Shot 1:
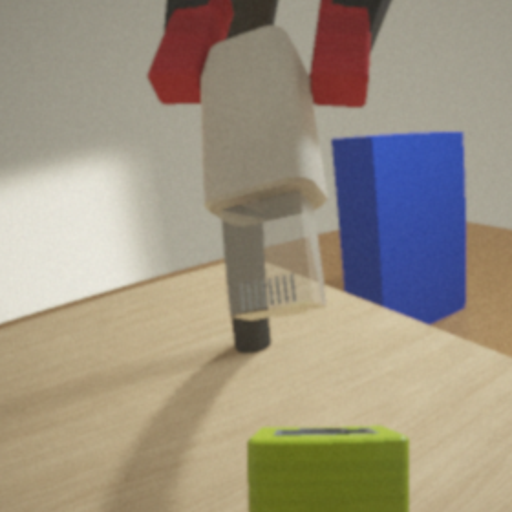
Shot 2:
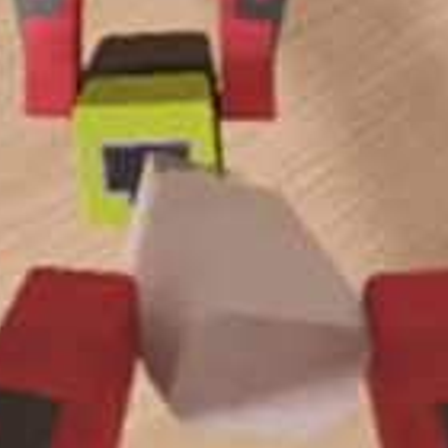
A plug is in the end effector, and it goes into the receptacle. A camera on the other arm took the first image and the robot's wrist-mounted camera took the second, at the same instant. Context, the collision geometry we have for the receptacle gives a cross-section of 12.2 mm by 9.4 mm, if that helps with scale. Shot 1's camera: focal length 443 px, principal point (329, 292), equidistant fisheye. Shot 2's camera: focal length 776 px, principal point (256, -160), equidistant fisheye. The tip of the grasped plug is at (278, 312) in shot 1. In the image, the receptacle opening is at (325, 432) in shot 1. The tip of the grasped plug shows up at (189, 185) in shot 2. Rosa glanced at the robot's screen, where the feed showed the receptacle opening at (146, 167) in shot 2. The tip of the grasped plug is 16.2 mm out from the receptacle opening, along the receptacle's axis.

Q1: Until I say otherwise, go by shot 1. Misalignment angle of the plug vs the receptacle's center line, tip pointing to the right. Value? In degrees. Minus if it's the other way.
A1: 7
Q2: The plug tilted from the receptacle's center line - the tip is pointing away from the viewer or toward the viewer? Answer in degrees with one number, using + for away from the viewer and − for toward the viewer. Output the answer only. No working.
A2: 2
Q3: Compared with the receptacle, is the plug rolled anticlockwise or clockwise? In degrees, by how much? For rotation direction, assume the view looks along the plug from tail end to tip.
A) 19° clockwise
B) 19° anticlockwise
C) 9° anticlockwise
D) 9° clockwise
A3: A
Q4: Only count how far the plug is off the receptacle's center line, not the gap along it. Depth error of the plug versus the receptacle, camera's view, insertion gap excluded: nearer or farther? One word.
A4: nearer
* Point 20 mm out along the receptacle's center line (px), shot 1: (323, 290)
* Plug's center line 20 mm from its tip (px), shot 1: (264, 174)
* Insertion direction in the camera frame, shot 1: [0.01, 0.98, -0.22]
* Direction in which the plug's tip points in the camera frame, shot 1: [0.13, 0.98, -0.17]
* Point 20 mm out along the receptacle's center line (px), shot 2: (139, 227)
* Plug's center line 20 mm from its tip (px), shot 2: (216, 251)
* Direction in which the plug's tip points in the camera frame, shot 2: [-0.21, 0.10, 0.97]
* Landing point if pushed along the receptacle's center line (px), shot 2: (188, 141)
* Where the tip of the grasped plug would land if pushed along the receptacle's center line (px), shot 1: (279, 435)
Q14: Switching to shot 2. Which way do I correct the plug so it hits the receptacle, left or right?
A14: left
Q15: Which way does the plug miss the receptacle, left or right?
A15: right
